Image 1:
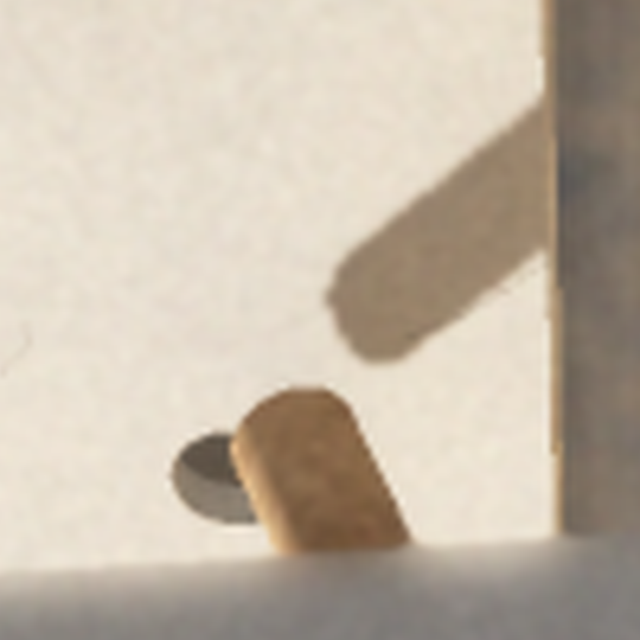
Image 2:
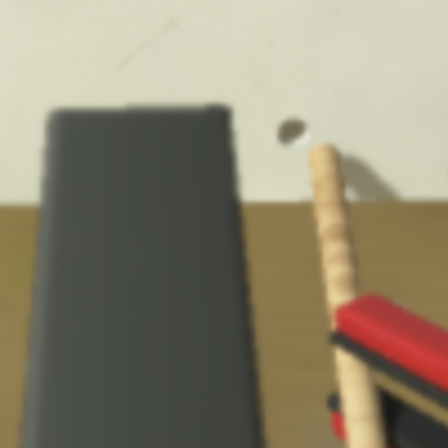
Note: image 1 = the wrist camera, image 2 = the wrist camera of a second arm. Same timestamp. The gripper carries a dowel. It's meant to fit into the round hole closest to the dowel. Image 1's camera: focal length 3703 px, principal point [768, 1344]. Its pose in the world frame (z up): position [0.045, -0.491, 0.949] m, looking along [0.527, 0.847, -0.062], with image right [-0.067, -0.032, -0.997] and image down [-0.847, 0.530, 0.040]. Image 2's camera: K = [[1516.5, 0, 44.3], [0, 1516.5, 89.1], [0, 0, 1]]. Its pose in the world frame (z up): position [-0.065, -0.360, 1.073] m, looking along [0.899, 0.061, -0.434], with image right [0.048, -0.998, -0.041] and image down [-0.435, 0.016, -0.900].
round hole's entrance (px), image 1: [236, 478]
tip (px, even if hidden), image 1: [290, 430]
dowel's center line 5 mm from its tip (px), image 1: [331, 518]
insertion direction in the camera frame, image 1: [-0.07, -0.85, 0.53]
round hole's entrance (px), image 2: [293, 133]
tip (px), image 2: [323, 152]
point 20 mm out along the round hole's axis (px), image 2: [306, 194]
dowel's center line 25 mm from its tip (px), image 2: [341, 274]
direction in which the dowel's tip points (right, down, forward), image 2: [0.02, -0.69, 0.72]
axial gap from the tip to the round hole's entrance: 2 mm
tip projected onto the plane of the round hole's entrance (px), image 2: [321, 146]
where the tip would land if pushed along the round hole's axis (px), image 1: [290, 389]
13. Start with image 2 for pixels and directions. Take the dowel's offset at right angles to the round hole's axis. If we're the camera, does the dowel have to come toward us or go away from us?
toward us
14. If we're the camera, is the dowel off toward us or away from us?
away from us
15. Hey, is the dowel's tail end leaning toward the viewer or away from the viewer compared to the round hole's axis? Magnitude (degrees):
17.8° away
